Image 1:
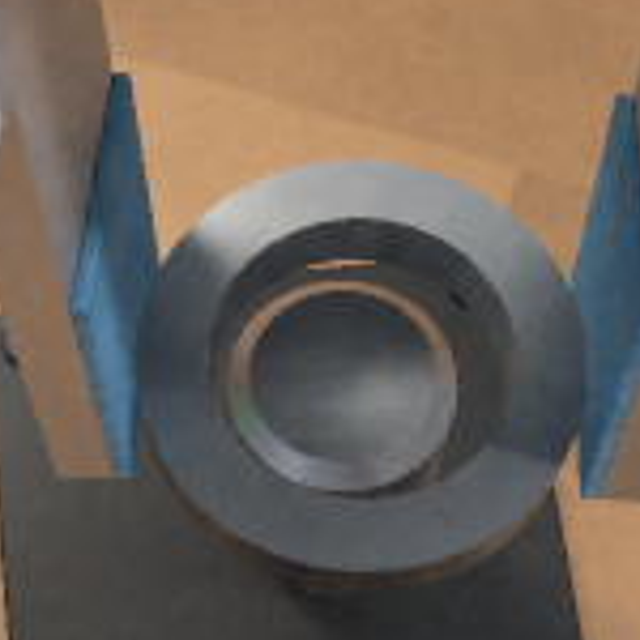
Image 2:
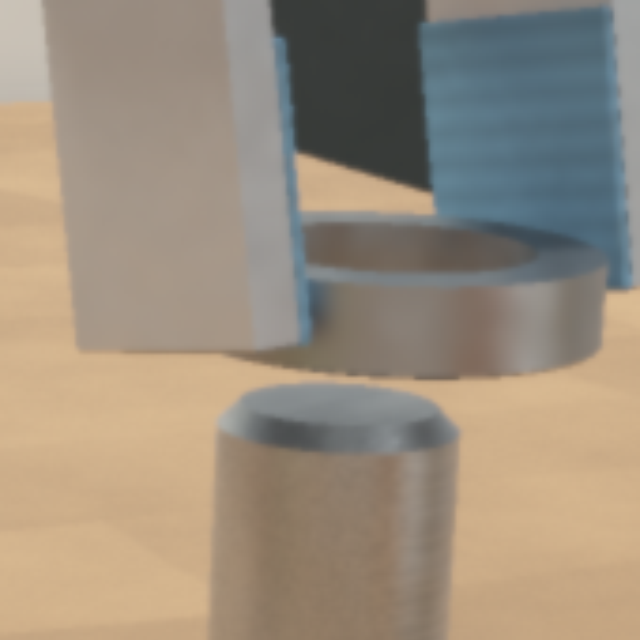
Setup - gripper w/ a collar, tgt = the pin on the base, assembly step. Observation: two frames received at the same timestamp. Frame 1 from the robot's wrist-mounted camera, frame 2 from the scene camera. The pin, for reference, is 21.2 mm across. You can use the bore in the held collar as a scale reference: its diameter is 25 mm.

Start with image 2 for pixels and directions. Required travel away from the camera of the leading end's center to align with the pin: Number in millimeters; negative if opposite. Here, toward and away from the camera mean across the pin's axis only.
2.0

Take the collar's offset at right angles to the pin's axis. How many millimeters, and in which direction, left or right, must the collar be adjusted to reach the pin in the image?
3.8 mm, left
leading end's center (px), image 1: [359, 388]
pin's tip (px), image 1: [343, 374]
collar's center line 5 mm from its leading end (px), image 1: [361, 365]
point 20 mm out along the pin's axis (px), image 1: [351, 274]
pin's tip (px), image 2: [339, 403]
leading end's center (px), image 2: [386, 335]
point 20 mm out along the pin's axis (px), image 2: [350, 173]
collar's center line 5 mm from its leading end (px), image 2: [389, 277]
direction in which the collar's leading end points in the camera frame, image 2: [-0.04, 0.96, 0.28]
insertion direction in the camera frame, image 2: [-0.04, 0.96, 0.28]
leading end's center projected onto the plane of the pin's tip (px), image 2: [382, 410]
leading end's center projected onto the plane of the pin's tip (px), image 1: [356, 415]
